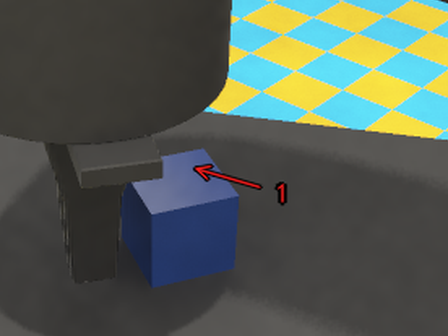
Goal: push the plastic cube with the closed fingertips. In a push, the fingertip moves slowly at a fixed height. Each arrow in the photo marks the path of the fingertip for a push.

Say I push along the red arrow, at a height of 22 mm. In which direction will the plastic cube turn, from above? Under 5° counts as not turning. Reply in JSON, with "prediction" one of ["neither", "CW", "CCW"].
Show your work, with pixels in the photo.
The push goes from (259, 187) to (196, 169).
In the photo, it goes mostly left.
The center of mass is at (177, 217). Projected to the push's height, it's at (178, 201).
The push's line passes above the center of mass.
Pushing left, above the center of mass, turns it counterclockwise.
Answer: {"prediction": "CCW"}
